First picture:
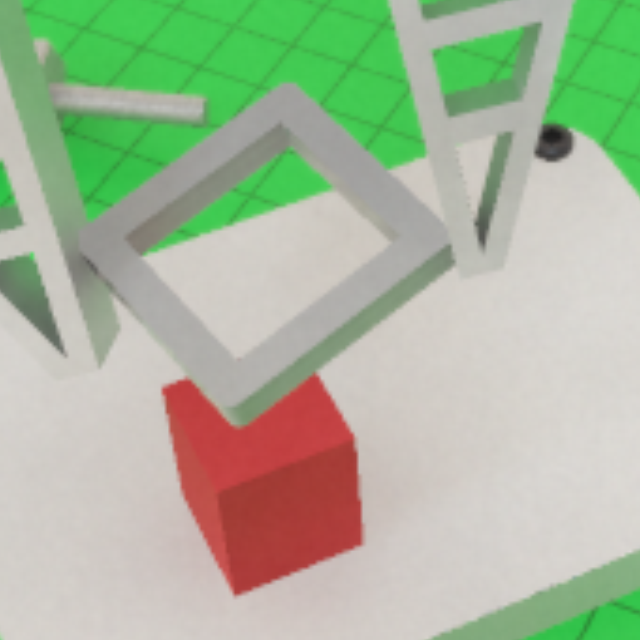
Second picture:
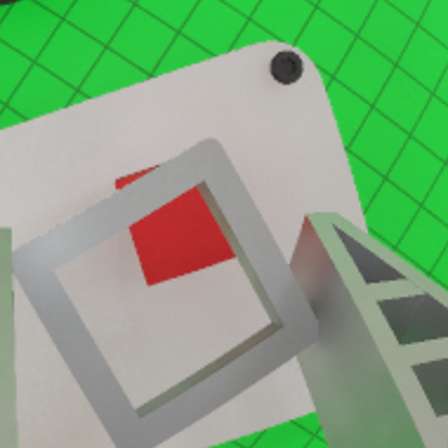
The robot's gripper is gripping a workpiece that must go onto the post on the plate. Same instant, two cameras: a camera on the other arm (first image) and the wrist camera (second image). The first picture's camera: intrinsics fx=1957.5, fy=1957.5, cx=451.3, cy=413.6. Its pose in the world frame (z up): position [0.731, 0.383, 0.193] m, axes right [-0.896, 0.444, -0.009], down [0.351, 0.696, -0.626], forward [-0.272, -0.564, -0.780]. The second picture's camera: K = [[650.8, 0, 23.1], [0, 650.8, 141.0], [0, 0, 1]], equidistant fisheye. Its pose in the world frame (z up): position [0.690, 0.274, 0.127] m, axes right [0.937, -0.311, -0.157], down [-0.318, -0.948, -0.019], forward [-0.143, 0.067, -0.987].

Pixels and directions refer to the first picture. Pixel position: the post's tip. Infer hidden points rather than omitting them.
(257, 412)
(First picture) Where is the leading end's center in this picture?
(269, 260)
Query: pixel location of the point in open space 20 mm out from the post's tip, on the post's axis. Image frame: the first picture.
(238, 277)
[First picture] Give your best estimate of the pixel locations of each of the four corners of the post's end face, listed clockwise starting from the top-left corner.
(161, 387), (295, 337), (355, 438), (216, 492)
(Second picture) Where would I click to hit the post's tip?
(183, 218)
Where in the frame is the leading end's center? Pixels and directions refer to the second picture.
(165, 297)
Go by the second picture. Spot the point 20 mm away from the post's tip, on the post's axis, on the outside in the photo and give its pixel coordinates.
(199, 237)
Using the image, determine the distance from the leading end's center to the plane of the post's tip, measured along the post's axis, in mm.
13.5
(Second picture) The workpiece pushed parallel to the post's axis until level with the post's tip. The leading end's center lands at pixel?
(160, 276)
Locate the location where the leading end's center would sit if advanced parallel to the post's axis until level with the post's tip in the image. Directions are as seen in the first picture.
(280, 349)
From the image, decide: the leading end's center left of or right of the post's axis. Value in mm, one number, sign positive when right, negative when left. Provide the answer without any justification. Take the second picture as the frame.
-3.0
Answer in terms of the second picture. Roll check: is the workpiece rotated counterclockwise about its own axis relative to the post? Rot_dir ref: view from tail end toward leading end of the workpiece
Yes
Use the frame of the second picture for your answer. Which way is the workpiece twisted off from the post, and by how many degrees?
Counterclockwise, 12°
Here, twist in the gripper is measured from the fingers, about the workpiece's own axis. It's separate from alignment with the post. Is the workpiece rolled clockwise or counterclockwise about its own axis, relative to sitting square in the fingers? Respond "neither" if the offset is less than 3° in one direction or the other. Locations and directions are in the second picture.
Counterclockwise
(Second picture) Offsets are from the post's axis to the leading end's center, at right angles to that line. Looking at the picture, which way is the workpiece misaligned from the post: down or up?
Down
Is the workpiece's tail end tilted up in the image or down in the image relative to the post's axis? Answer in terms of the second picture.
Up
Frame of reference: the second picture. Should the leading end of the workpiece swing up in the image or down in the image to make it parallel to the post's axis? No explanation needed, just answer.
Up
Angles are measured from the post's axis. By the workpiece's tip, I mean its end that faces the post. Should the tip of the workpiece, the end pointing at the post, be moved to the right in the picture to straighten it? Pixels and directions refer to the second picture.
Yes
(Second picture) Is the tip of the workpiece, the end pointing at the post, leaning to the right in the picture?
No
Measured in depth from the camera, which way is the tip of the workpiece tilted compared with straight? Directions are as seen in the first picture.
Away from the camera
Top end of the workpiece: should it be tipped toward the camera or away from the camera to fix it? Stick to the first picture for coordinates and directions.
away
